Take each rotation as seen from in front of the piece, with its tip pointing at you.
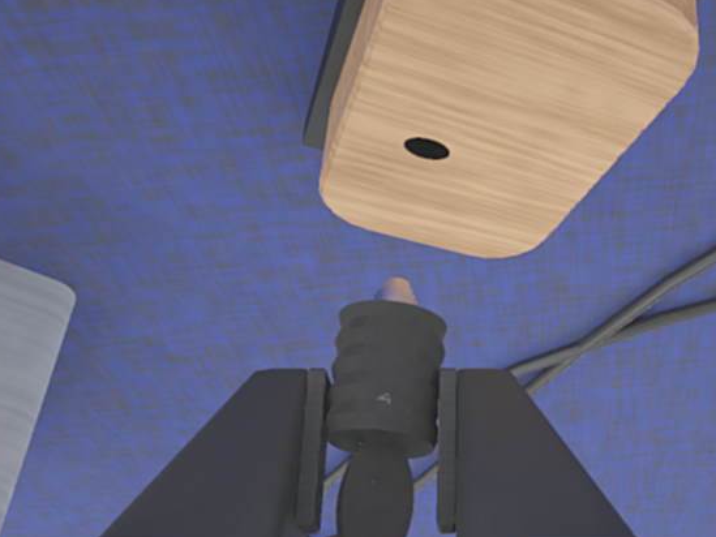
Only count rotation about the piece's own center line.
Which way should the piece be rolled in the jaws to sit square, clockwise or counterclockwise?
Clockwise

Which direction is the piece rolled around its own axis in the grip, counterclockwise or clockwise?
Counterclockwise
